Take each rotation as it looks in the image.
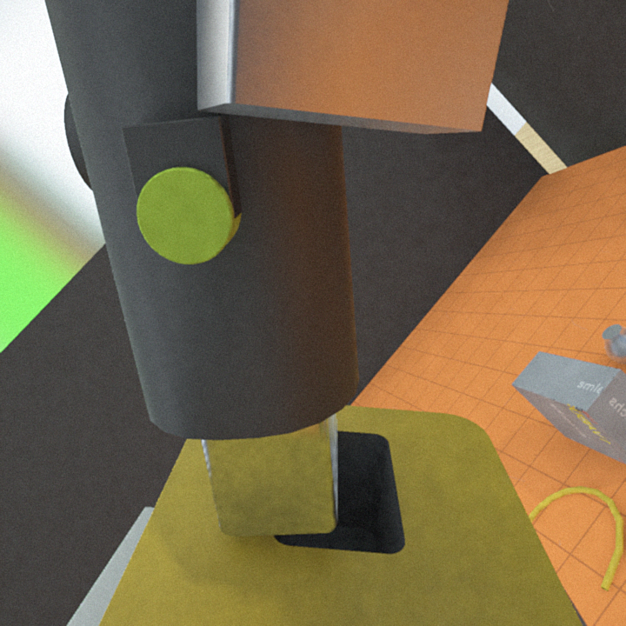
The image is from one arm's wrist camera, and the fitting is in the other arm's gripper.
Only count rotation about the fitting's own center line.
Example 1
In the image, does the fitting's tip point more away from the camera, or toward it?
away
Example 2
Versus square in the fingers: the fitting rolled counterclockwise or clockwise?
clockwise
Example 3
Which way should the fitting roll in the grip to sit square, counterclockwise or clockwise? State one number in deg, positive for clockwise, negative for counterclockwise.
-30
